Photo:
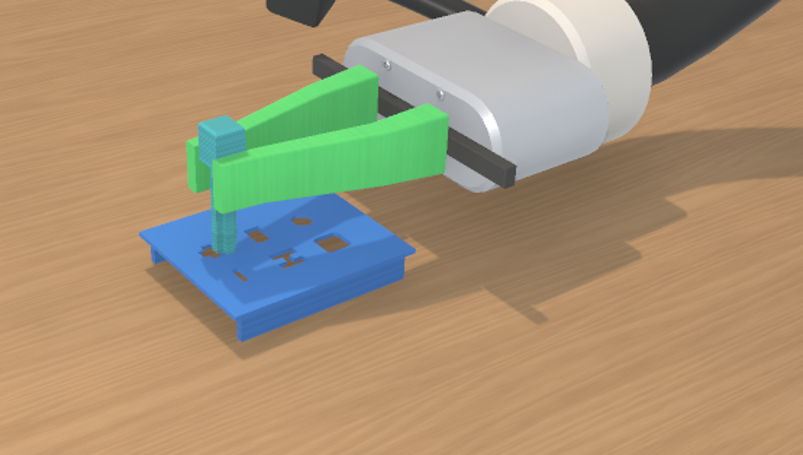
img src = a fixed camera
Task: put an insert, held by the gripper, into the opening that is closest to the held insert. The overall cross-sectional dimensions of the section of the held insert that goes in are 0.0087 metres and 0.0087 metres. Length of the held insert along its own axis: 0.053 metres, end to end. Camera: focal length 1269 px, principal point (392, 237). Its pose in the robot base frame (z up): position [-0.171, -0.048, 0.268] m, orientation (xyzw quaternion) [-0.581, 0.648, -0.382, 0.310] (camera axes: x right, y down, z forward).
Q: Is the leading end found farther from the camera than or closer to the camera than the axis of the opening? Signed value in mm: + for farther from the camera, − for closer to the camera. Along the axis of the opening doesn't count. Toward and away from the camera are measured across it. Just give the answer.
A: 1

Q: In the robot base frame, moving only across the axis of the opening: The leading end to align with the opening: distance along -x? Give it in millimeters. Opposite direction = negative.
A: 1

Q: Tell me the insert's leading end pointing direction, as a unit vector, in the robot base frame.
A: [0.01, 0.00, -1.00]

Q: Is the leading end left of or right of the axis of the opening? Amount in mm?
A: 5 mm right

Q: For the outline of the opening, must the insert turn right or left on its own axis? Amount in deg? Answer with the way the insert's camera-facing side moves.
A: Can't tell exactly from this view: somewhere between 18° left and 11° right. I'd look again from closer, or from another side.

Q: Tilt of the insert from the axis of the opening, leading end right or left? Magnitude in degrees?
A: 0°

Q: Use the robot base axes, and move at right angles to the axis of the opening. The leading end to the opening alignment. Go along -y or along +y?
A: +y

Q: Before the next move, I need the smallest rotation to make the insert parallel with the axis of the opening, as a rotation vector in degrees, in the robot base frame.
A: [0, 0, 0]
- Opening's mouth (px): (212, 250)
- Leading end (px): (224, 248)
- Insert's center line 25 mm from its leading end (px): (223, 190)
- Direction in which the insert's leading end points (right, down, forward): [-0.05, 0.85, 0.52]

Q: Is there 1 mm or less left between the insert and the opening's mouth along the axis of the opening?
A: Yes
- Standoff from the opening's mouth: 0 mm
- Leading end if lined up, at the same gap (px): (212, 249)
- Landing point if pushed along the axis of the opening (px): (224, 248)
